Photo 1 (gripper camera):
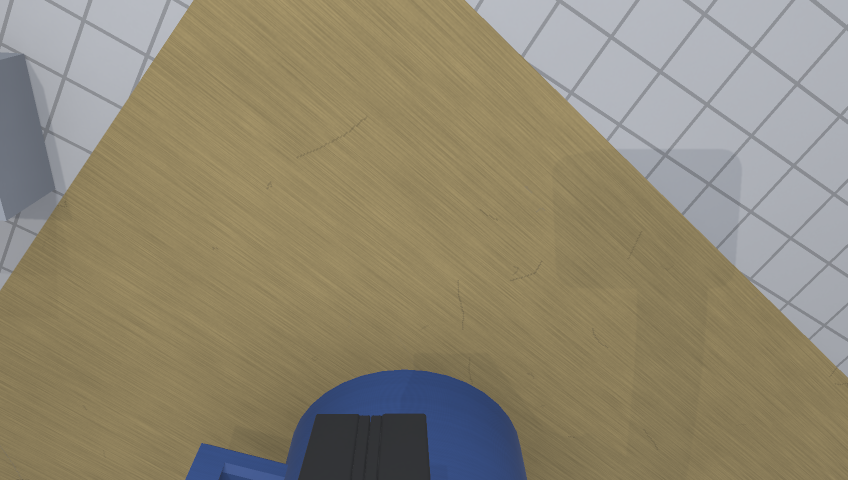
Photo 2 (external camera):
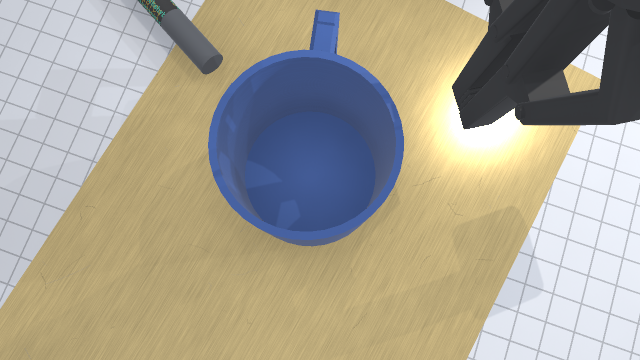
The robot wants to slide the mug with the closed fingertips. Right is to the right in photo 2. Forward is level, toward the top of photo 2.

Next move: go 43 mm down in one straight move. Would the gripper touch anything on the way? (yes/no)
no
